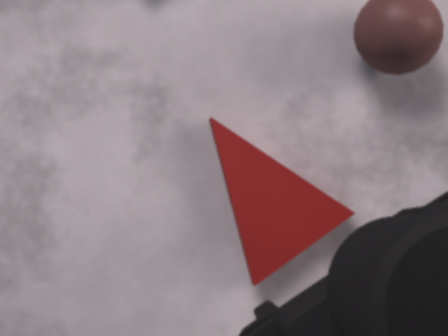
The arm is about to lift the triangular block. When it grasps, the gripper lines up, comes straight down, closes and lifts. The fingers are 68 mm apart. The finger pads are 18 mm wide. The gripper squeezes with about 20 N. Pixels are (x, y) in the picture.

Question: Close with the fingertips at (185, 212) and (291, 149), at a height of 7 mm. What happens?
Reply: It's held firmly, and lifts cleanly.
